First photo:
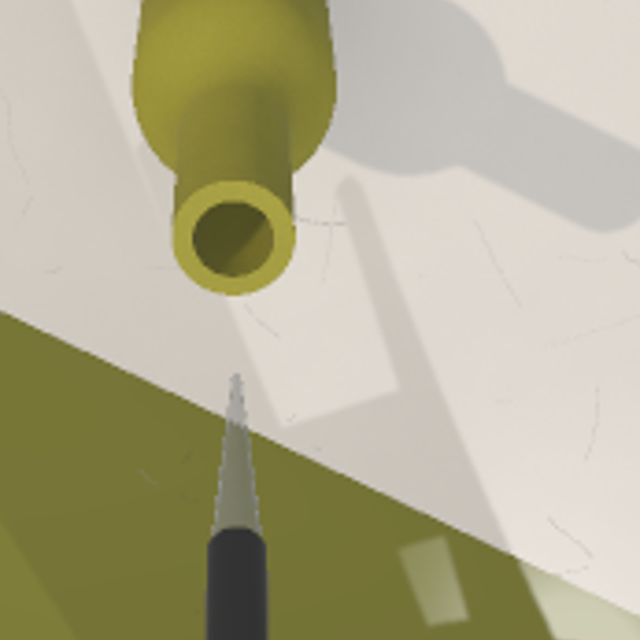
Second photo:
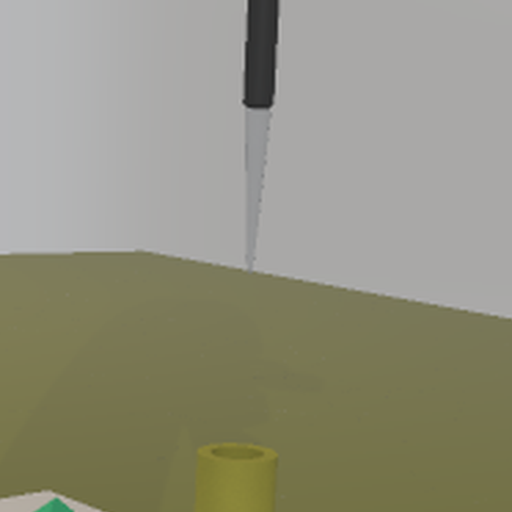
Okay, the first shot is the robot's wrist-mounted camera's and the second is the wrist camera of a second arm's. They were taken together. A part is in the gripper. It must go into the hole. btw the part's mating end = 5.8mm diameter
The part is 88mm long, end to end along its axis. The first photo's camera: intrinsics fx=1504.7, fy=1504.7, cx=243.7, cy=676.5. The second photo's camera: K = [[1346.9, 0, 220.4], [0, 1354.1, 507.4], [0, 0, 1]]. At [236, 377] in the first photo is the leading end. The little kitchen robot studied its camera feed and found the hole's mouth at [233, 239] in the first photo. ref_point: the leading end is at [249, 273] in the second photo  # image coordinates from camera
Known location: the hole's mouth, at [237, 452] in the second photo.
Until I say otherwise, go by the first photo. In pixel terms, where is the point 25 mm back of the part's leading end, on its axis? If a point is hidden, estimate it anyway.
[236, 491]
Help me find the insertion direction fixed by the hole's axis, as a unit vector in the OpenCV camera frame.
[0.00, -0.69, 0.73]
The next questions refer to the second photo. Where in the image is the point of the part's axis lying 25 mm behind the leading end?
[255, 158]
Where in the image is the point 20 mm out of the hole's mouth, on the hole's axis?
[241, 367]
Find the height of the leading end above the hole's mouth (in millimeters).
40.9
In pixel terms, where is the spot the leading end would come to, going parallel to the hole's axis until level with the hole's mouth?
[241, 451]
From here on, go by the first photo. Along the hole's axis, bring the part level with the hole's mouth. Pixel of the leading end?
[236, 231]
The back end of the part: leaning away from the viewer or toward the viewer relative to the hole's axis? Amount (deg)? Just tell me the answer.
0°
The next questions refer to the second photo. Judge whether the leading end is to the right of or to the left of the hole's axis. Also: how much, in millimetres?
0.8 mm right
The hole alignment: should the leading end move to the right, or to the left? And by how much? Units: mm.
0.8 mm left
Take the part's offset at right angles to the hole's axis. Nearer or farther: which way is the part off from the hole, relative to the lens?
Farther
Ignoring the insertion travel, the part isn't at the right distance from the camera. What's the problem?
It's too far from the camera.
